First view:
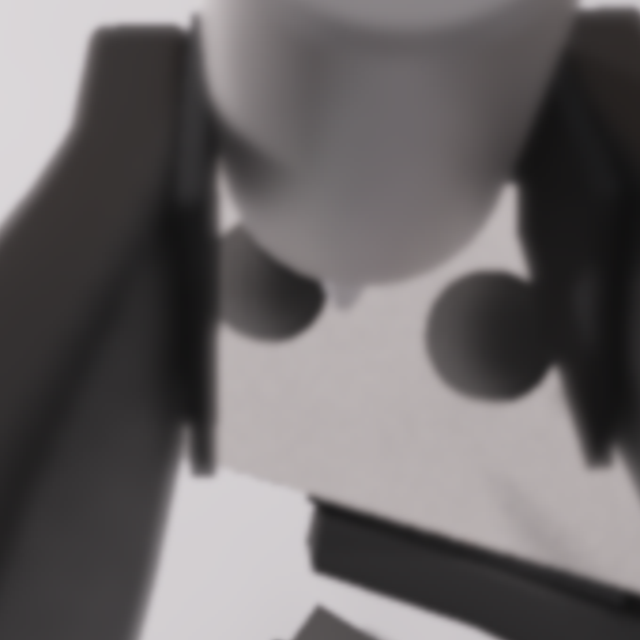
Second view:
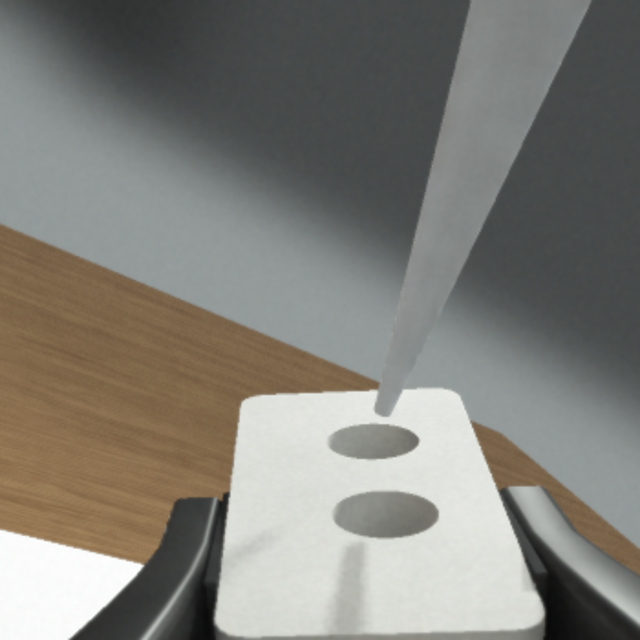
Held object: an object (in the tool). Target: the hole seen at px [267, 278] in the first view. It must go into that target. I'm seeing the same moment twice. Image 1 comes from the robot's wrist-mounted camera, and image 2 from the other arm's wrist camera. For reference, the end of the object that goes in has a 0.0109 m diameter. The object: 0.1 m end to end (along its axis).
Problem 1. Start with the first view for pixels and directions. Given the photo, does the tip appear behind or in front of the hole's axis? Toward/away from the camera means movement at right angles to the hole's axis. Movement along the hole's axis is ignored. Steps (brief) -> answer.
The first view: tip at (342, 298), hole at (267, 278)
The second view: tip at (382, 411), hole at (372, 440)
Let g be the gap along the axis, d the offset away from the first view's camera, and s the offset downward in the first view
s ≈ 1.8 mm
In the first view it looks -6.4 mm out along the axis: 0.31 g + 0.95 d - 0.01 s = -6.4
In the second view it looks 3.4 mm out along the axis: 0.92 g + 0.37 d - 0.12 s = 3.4
Solving: g = 7.6 mm, d = -9.2 mm
Answer: In front
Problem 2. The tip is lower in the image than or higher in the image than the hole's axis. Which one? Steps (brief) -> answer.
Tip at (342, 298), hole at (267, 278)
Gap along the axis ≈ 7.6 mm
Pushed straight in, it lands at (366, 298)
Its miss has a component of 20.2 px toward the bottom of the picture
Scale that way ≈ 11.16 px/mm
Offset = 20.2 / 11.16 = 1.8 mm
Answer: Lower
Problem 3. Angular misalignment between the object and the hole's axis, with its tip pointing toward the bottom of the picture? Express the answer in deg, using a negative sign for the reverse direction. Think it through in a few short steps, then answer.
Tip at (342, 298)
50 mm back along its center line: (362, 150)
If it were straight, that would be at (126, 304)
The difference has a component of 151.1 px toward the top of the picture
At about 15.58 px/mm, that's 151.1 / 15.58 = 9.7 mm
Its rear end leans asin(9.7 / 50) = 11° that way, so its tip points toward the bottom of the picture
Answer: +11
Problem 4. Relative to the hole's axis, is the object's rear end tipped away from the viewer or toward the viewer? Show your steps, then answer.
Tip at (342, 298)
50 mm back along its center line: (362, 150)
If it were straight, that would be at (126, 304)
The difference has a component of 221.5 px toward the viewer
At about 14.77 px/mm, that's 221.5 / 14.77 = 15.0 mm
Its rear end leans asin(15.0 / 50) = 17° that way, so its tip points away from the viewer
Answer: Toward
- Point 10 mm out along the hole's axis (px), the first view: (231, 278)
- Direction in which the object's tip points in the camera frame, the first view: [0.08, 0.27, 0.96]
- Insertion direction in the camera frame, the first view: [0.38, 0.07, 0.92]
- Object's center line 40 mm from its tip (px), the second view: (506, 63)
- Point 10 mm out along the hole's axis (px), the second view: (372, 366)
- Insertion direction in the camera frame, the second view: [0.05, 0.88, 0.47]
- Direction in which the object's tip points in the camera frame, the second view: [-0.21, 0.71, 0.67]
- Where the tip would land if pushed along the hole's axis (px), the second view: (382, 470)
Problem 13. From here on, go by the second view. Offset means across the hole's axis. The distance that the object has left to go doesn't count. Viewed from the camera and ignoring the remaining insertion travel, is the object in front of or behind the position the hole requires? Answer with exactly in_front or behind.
in_front
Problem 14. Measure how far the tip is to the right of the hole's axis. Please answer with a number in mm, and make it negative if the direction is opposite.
+1.2
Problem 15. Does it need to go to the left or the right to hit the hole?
left
